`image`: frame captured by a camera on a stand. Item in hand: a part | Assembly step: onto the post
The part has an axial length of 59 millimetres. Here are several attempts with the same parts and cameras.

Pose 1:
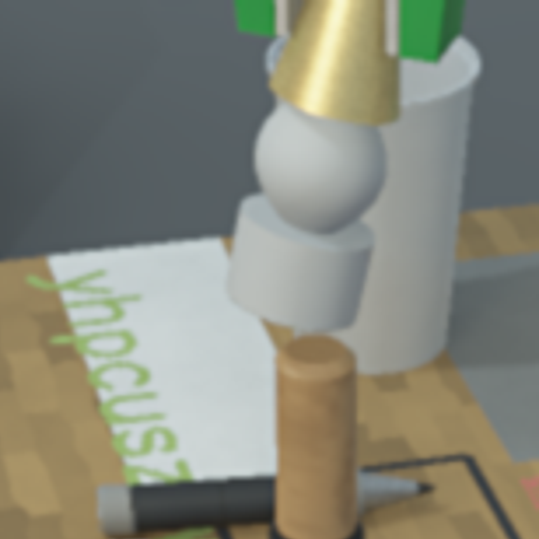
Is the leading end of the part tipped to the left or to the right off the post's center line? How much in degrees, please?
13° left
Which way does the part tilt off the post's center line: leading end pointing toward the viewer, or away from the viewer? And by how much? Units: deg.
7° toward
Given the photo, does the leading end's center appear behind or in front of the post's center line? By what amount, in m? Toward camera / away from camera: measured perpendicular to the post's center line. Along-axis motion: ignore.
0.0007 m behind
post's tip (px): [315, 349]
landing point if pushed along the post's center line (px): [291, 346]

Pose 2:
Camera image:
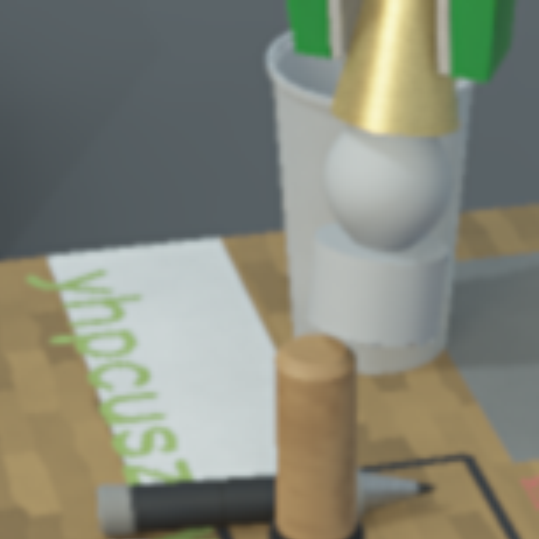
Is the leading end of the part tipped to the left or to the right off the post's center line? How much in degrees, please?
6° left
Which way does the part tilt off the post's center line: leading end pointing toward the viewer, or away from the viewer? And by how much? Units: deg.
10° toward
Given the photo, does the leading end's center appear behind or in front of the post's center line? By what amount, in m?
0.0044 m behind
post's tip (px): [315, 349]
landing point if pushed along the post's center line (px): [372, 337]

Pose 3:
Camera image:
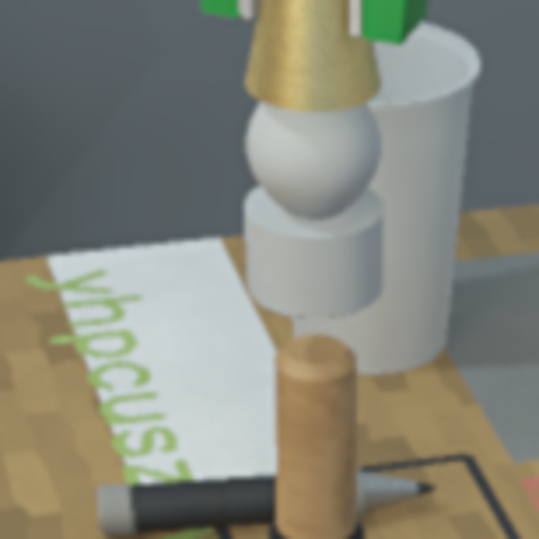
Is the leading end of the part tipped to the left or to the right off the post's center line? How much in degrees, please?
0°
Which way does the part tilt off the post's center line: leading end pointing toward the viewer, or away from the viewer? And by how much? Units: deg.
0°
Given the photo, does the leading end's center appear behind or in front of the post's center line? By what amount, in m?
0.0000 m
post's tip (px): [315, 349]
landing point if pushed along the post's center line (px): [315, 349]

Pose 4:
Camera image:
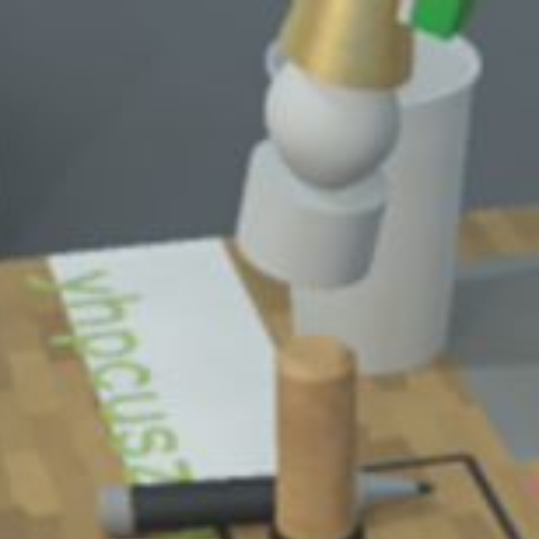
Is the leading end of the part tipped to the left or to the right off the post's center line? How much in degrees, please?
12° left
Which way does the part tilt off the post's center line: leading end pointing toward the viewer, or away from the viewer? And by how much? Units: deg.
4° away
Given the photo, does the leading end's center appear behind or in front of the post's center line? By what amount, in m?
0.0006 m behind
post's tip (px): [315, 349]
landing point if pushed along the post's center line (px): [305, 347]
